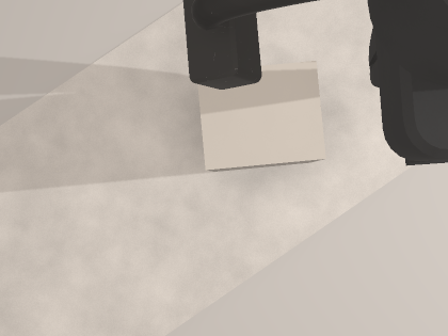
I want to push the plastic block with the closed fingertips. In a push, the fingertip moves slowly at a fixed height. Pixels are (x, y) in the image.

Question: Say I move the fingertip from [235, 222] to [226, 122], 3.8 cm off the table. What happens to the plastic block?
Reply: It slides, and turns clockwise by about 40° (seen from above).
